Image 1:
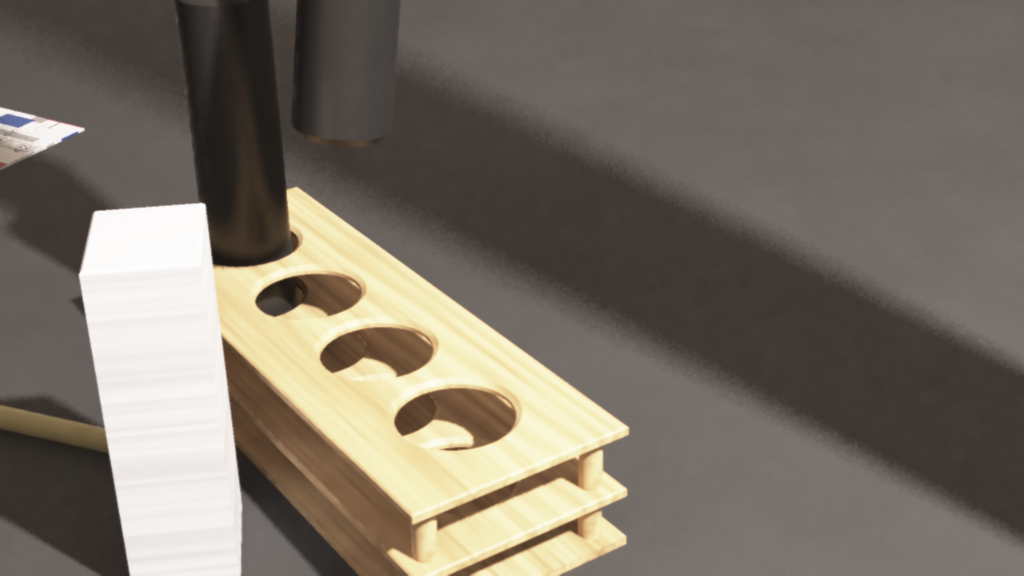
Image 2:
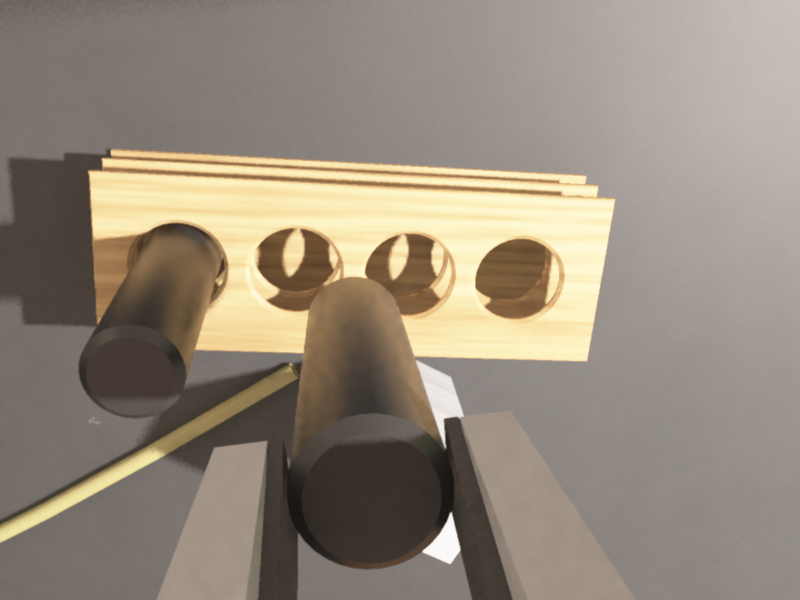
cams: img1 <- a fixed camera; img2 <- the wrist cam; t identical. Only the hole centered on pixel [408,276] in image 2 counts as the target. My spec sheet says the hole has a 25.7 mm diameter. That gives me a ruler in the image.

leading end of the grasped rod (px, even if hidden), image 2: x=353, y=320
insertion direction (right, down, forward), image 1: [0.02, 0.88, 0.47]
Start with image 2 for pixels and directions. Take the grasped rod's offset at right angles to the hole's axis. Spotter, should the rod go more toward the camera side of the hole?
No
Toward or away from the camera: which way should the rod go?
Away from the camera
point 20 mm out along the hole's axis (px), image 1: x=371, y=268
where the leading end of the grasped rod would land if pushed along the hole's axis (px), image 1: x=354, y=309
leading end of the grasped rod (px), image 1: x=341, y=134
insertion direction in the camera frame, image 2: [-0.10, -0.37, 0.92]
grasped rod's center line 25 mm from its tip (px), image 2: x=356, y=348
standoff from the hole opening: 44 mm
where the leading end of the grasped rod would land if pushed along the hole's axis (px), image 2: x=346, y=259
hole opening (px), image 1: x=376, y=347
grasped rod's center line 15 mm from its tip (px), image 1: x=344, y=68
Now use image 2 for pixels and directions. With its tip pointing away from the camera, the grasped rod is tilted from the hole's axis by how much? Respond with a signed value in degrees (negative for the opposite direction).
9
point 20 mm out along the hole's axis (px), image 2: x=416, y=302
